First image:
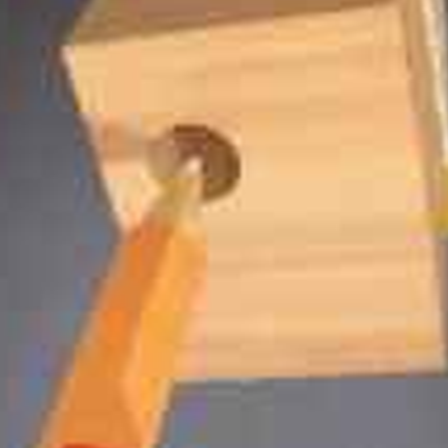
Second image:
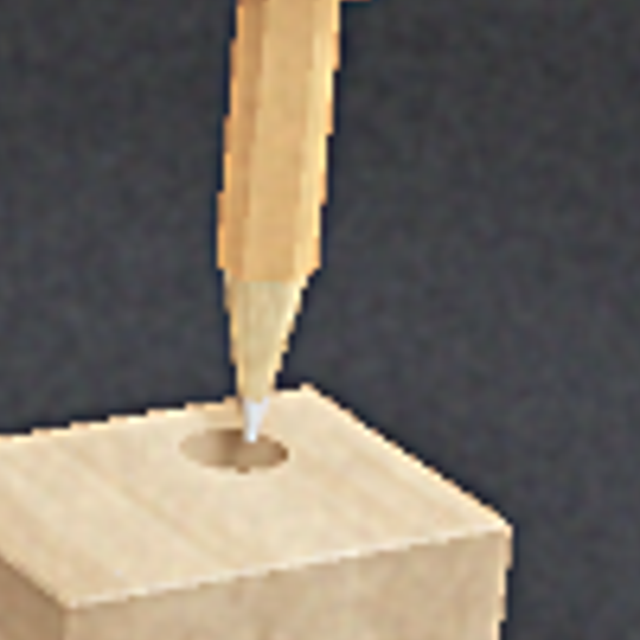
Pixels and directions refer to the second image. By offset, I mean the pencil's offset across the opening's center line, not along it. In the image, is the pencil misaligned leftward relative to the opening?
No
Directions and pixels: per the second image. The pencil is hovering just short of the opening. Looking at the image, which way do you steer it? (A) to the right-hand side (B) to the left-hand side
B
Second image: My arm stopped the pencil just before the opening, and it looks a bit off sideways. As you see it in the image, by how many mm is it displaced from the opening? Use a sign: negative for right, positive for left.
-1.3 mm
